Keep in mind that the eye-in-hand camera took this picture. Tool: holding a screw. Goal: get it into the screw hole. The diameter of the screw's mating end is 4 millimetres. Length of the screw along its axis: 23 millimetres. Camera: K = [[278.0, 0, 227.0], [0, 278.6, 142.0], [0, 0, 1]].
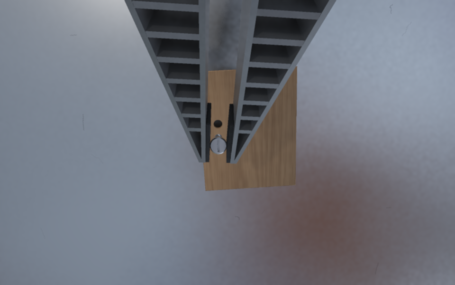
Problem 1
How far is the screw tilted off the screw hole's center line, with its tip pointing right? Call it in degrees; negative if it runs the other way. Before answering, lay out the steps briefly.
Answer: Tip at [218, 137]
20 mm back along its center line: [218, 144]
If it were straight, that would be at [218, 148]
The difference has a component of 0.1 px left
At about 2.19 px/mm, that's 0.1 / 2.19 = 0.0 mm
Its back end leans asin(0.0 / 20) = 0° that way
Answer: 0
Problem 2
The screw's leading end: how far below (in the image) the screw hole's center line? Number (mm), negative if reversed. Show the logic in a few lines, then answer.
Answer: Tip at [218, 137], screw hole at [217, 124]
Gap along the axis ≈ 23.9 mm
Pushed straight in, it lands at [218, 128]
Its miss has a component of 3.8 px toward the bottom of the picture
Scale that way ≈ 1.62 px/mm
Offset = 3.8 / 1.62 = 2.3 mm
Answer: 2.3
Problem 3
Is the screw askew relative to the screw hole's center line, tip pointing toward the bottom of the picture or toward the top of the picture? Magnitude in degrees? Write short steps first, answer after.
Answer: Tip at [218, 137]
20 mm back along its center line: [218, 144]
If it were straight, that would be at [218, 148]
The difference has a component of 3.9 px toward the top of the picture
At about 2.11 px/mm, that's 3.9 / 2.11 = 1.8 mm
Its back end leans asin(1.8 / 20) = 5° that way, so its tip points toward the bottom of the picture
Answer: Down, 5°
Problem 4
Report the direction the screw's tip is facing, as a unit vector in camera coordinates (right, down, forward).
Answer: [-0.03, -0.17, 0.98]
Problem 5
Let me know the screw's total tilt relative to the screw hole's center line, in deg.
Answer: 5°
